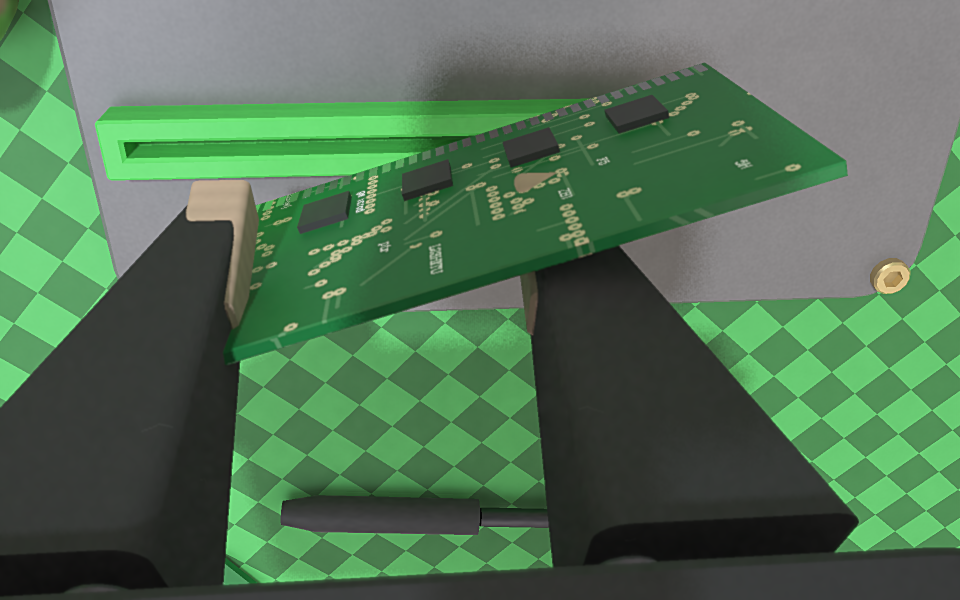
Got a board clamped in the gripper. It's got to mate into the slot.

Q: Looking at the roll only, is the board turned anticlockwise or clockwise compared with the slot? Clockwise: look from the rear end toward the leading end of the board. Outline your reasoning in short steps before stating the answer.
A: Across its leading end, its midline runs from [207, 225] to [693, 71]
Matched to the slot, that would run from [184, 155] to [696, 144]
So it's rolled about 17° anticlockwise
So: Anticlockwise
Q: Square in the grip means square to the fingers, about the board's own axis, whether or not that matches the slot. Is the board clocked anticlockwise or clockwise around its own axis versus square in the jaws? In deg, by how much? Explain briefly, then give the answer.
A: Across its leading end, its midline runs from [207, 225] to [693, 71]
Square in the fingers, that would run from [184, 155] to [696, 144]
So it's rolled about 17° anticlockwise
So: Anticlockwise, 17°
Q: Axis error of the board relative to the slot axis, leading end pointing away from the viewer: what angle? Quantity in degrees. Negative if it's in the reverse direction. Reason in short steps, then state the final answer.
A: Leading end at [445, 150]
30 mm back along its center line: [455, 230]
If it were straight, that would be at [454, 246]
The difference has a component of 15.8 px toward the viewer
At about 7.83 px/mm, that's 15.8 / 7.83 = 2.0 mm
Its rear end leans asin(2.0 / 30) = 4° that way, so its leading end points away from the viewer
So: 4
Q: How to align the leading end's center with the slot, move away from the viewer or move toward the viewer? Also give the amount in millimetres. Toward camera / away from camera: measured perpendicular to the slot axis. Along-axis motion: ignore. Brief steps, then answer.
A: Leading end at [445, 150], slot at [384, 146]
Gap along the axis ≈ 8.4 mm
Pushed straight in, it lands at [443, 130]
Its miss has a component of 16.8 px toward the viewer
Scale that way ≈ 6.22 px/mm
Offset = 16.8 / 6.22 = 2.7 mm
So: Away, 2.7 mm
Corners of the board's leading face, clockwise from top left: [204, 221], [692, 65], [694, 76], [209, 230]
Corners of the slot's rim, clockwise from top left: [127, 143], [631, 134], [629, 149], [130, 159]
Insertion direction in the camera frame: [-0.07, -0.52, 0.85]
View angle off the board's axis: 17°
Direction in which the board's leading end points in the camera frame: [-0.07, -0.46, 0.89]
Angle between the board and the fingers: 24°
